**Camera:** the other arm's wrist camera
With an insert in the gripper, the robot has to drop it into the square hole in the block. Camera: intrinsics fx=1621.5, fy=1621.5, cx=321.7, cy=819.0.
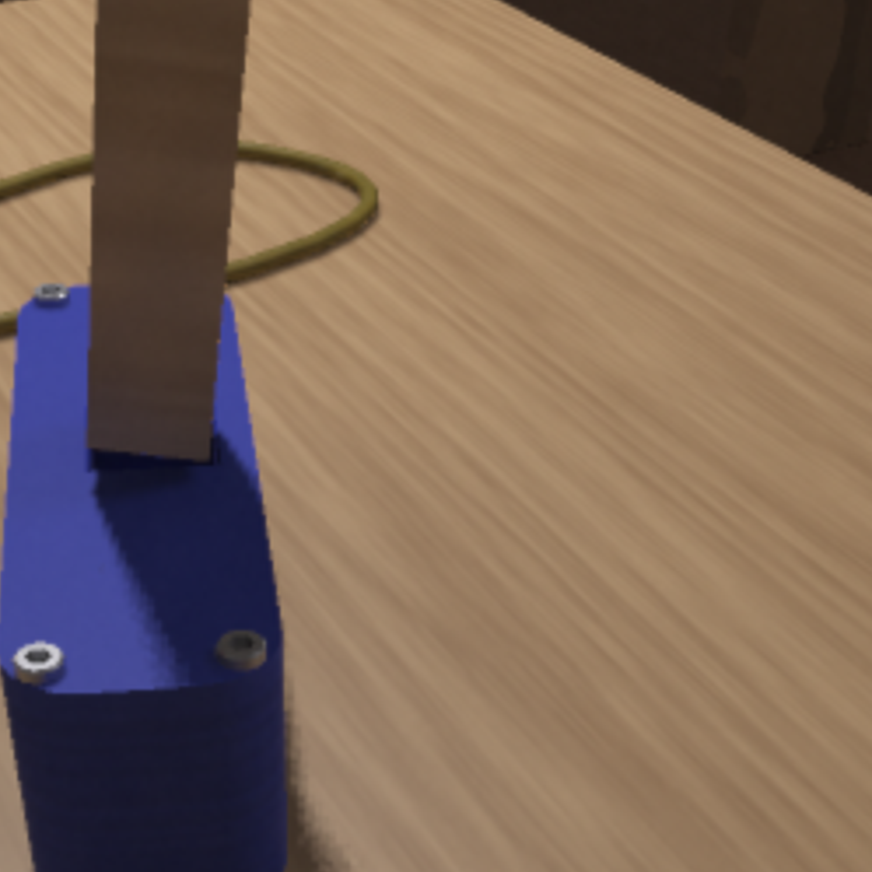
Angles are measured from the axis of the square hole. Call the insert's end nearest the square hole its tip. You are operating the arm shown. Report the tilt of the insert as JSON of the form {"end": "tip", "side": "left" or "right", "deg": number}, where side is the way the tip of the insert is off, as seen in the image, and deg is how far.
{"end": "tip", "side": "left", "deg": 6.5}

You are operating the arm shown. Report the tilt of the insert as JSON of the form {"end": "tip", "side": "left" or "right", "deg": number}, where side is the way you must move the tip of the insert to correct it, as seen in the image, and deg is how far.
{"end": "tip", "side": "right", "deg": 6.5}

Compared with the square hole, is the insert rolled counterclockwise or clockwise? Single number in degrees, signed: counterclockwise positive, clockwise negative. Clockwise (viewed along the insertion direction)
-6.4

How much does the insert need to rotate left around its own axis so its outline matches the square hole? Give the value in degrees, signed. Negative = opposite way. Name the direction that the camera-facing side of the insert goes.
-6.4

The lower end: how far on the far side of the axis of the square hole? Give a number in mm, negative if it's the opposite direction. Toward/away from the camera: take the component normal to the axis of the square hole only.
-5

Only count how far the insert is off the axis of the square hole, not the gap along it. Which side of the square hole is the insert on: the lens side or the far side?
the lens side

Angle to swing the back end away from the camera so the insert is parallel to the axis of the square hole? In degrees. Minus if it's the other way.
7.3

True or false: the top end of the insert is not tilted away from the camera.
True

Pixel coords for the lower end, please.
(152, 421)

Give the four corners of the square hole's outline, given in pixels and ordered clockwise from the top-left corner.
(88, 407), (210, 401), (217, 462), (89, 470)

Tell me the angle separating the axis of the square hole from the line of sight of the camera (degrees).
61.0°

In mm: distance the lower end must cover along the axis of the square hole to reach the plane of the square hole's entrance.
5 mm

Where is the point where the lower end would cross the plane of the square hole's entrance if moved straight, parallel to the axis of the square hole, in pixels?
(154, 450)

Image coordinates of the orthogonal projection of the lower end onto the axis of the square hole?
(149, 405)

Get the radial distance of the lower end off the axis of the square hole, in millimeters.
5 mm

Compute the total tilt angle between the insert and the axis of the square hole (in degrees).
9.8°
